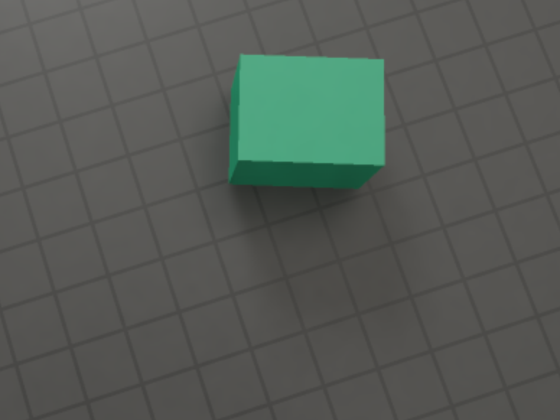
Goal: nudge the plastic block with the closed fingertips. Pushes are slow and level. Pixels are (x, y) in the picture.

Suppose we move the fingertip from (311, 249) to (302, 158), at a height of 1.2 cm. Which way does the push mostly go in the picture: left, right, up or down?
up

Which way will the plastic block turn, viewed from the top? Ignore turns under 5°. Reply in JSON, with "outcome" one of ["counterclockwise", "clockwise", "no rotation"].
{"outcome": "no rotation"}
